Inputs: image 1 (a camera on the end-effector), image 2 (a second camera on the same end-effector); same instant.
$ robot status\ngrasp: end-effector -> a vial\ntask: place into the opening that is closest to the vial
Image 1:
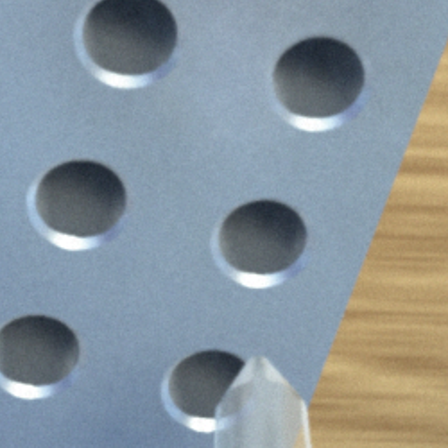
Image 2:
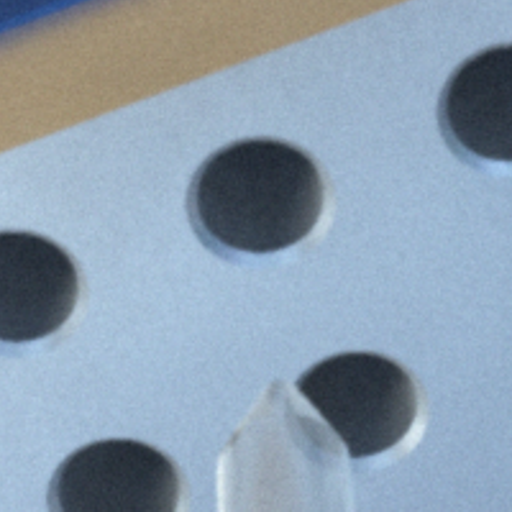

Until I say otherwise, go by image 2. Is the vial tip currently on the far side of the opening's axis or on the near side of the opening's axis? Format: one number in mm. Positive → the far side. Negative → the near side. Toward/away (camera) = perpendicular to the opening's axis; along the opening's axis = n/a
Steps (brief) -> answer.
Image 2: tip at (280, 392), opening at (260, 202)
Image 1: tip at (257, 365), opening at (263, 242)
Let g be the gap along the axis, d the offset away from image 2's camera, and s the offset to the right in image 2
s ≈ 0.8 mm
In image 2 it looks 14.8 mm out along the axis: 0.51 g + 0.86 d = 14.8
In image 1 it looks 13.4 mm out along the axis: 0.57 g - 0.55 d + 0.61 s = 13.4
Solving: g = 25.0 mm, d = 2.4 mm
=> 2.4

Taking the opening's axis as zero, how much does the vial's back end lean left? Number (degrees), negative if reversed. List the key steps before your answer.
Tip at (280, 392)
10 mm back along its center line: (284, 476)
If it were straight, that would be at (284, 472)
The difference has a component of 0.1 px right
At about 13.29 px/mm, that's 0.1 / 13.29 = 0.0 mm
Its back end leans asin(0.0 / 10) = 0° that way
=> 0

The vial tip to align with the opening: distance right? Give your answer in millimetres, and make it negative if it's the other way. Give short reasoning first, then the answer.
Tip at (280, 392), opening at (260, 202)
Gap along the axis ≈ 25.1 mm
Pushed straight in, it lands at (271, 225)
Its miss has a component of 9.3 px right
Scale that way ≈ 11.06 px/mm
Offset = 9.3 / 11.06 = 0.8 mm
=> -0.8
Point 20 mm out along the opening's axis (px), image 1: (275, 340)
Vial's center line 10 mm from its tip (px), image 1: (261, 424)
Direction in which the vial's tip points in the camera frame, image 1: [-0.05, -0.35, 0.93]
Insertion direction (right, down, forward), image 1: [-0.08, -0.37, 0.93]
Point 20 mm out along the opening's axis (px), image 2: (266, 330)
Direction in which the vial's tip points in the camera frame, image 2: [-0.05, -0.35, 0.93]
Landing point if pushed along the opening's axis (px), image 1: (244, 238)
